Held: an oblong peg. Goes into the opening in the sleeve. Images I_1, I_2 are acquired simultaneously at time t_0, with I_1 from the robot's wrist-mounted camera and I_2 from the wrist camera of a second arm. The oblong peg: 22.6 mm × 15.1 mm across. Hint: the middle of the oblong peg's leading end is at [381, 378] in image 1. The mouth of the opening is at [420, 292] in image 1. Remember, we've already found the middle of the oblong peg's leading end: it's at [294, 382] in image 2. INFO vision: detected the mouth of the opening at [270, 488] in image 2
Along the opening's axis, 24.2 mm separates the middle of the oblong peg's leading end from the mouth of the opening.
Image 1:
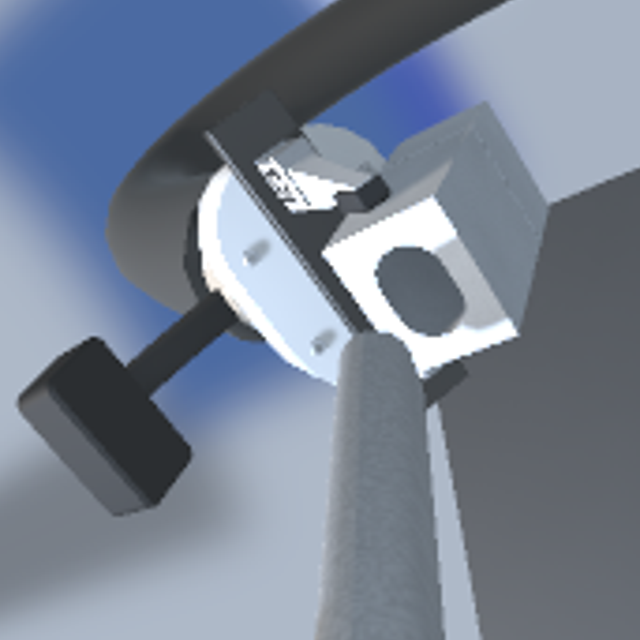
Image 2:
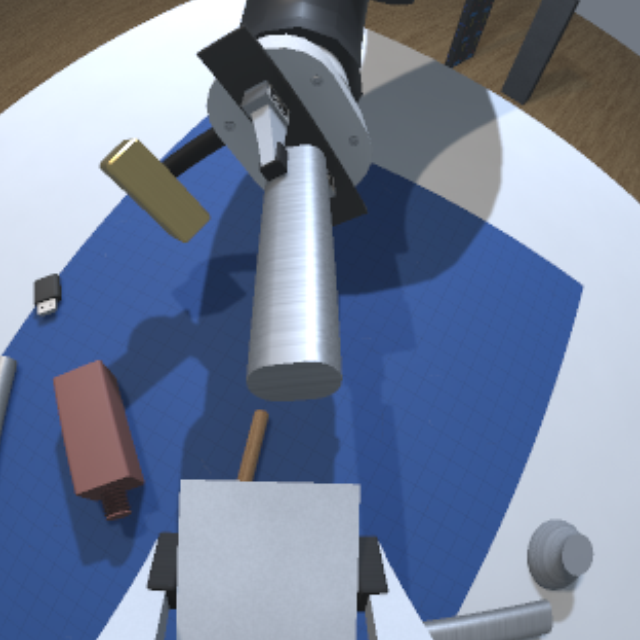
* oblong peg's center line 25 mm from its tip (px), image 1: [382, 442]
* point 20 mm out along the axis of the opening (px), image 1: [399, 339]
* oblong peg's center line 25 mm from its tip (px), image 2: [295, 306]
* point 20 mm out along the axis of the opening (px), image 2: [272, 406]
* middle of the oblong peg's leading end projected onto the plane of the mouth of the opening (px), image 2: [291, 486]
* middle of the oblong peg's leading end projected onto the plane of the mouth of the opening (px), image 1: [408, 318]
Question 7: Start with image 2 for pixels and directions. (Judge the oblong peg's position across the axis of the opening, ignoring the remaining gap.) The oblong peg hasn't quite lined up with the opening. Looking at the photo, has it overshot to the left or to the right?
It has overshot to the right.
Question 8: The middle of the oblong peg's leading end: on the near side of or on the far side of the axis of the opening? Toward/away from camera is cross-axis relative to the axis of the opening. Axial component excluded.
near side
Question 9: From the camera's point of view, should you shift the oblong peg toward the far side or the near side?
The far side
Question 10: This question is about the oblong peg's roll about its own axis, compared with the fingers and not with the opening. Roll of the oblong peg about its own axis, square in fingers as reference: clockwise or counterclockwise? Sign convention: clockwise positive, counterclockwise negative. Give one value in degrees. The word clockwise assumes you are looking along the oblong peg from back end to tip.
-19
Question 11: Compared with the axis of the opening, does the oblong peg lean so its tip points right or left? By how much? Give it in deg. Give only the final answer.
0°
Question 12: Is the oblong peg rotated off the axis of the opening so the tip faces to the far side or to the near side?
near side
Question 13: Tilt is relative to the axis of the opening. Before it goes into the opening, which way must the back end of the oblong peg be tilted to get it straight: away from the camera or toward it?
The back end must be tilted 17° toward the camera.
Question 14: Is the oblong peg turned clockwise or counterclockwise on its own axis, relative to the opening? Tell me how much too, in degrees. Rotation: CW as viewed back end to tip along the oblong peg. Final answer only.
13° clockwise
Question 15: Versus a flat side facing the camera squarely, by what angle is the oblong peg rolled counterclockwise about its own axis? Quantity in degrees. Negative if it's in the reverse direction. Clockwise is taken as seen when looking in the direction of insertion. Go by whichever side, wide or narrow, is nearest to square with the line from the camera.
-11
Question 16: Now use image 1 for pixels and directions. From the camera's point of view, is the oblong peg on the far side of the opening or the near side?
The far side
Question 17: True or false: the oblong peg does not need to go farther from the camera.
True
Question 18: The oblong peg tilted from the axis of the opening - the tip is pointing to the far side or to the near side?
far side
